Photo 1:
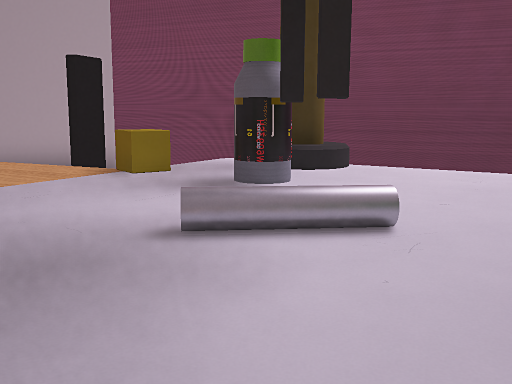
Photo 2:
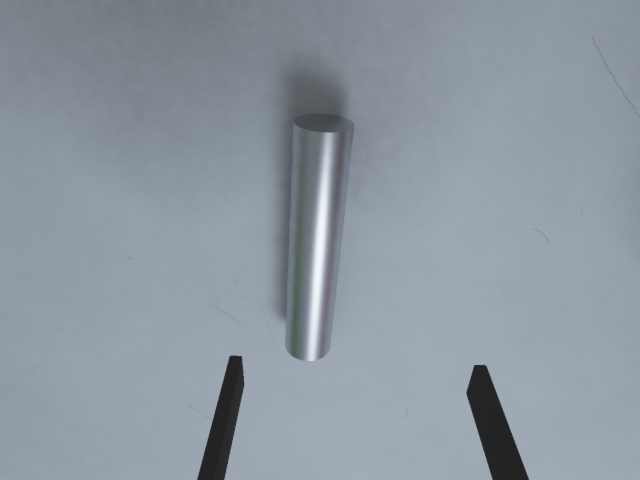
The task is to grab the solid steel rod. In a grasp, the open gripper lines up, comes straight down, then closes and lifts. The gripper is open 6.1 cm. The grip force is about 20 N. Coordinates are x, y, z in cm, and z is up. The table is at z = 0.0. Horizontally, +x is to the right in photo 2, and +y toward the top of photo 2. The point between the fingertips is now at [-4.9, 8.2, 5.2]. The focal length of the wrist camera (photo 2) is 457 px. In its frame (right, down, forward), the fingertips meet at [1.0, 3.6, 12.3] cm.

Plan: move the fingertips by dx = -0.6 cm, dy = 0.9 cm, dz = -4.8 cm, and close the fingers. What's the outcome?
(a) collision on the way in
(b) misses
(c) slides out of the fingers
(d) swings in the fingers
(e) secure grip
e

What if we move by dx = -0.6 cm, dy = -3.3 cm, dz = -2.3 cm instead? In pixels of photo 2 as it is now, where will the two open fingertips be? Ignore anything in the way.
[246, 384] and [420, 390]

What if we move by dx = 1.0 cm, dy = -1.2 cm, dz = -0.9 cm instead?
[284, 373] and [487, 381]

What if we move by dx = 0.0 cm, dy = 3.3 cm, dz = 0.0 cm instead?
[231, 269] and [493, 279]
